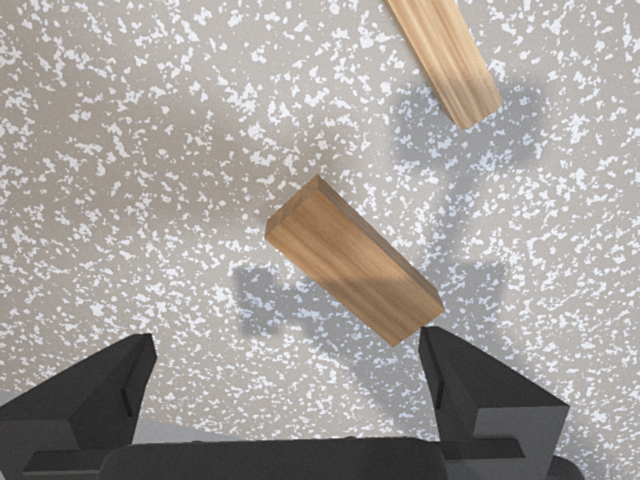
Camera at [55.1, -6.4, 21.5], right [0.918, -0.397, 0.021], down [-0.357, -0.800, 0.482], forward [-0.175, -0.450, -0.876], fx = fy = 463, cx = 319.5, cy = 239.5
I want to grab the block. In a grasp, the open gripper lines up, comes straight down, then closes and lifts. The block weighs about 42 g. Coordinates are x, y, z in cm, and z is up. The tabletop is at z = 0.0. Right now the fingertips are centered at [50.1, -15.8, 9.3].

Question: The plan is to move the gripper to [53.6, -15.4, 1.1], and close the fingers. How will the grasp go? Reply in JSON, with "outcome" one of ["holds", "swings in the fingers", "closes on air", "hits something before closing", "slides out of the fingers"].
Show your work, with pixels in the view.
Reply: Open fingertips: [262, 199] and [449, 195]
Their height above the table: 1.1 cm
Way in: clear.
The fingers overlap it by 0.9 cm from their tips.
They meet a corner or a slope.
That's too steep for friction to hold.
Answer: {"outcome": "slides out of the fingers"}
